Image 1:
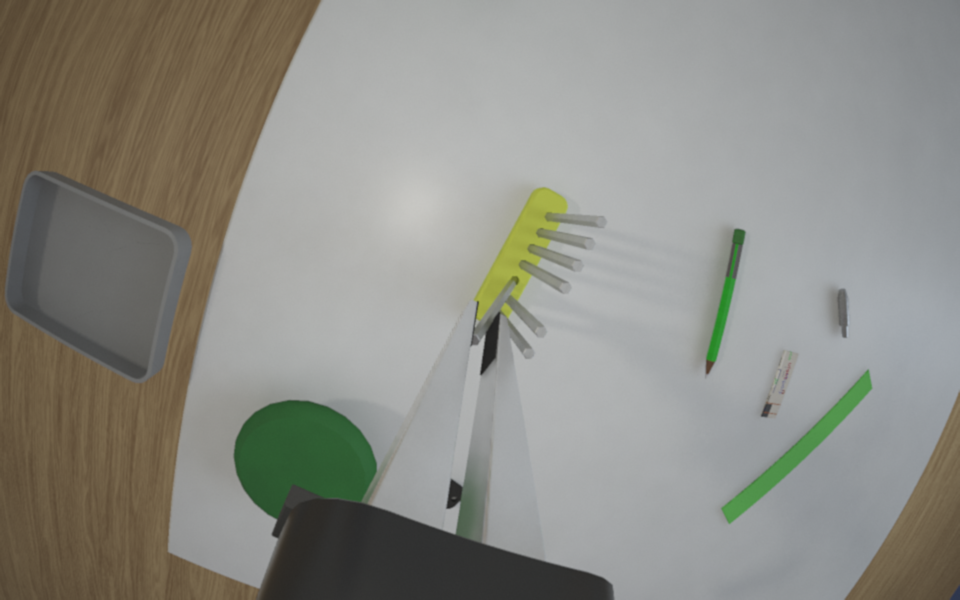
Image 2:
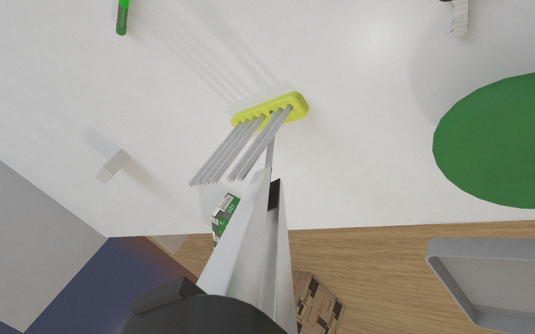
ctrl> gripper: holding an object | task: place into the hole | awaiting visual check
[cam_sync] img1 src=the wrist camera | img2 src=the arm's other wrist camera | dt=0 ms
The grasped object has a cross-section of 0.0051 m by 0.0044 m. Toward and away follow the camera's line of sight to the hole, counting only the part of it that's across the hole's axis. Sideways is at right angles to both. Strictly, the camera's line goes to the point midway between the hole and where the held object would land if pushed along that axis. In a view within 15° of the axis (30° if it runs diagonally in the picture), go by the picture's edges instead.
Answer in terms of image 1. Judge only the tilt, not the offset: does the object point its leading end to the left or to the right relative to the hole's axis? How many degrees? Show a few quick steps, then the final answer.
Leading end at [511, 284]
50 mm back along its center line: [491, 314]
If it were straight, that would be at [534, 302]
The difference has a component of 41.2 px to the left
At about 2.27 px/mm, that's 41.2 / 2.27 = 18.1 mm
Its rear end leans asin(18.1 / 50) = 21° that way, so its leading end points to the right
Answer: 21° right

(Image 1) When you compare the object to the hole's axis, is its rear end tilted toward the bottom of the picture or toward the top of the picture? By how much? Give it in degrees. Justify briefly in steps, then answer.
Leading end at [511, 284]
50 mm back along its center line: [491, 314]
If it were straight, that would be at [534, 302]
The difference has a component of 12.3 px toward the bottom of the picture
At about 2.27 px/mm, that's 12.3 / 2.27 = 5.4 mm
Its rear end leans asin(5.4 / 50) = 6° that way, so its leading end points toward the top of the picture
Answer: 6° down

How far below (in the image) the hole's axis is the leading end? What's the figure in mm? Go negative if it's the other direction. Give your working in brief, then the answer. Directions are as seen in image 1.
Leading end at [511, 284], hole at [514, 280]
Gap along the axis ≈ 1.0 mm
Pushed straight in, it lands at [511, 283]
Its miss has a component of 3.2 px toward the bottom of the picture
Scale that way ≈ 1.86 px/mm
Offset = 3.2 / 1.86 = 1.7 mm
Answer: 1.7
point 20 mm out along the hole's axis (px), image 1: [522, 286]
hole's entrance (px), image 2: [271, 113]
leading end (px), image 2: [274, 113]
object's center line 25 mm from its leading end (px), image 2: [271, 137]
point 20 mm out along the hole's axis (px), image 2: [259, 128]
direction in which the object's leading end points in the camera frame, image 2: [0.09, -0.81, 0.58]
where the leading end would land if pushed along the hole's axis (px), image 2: [274, 113]
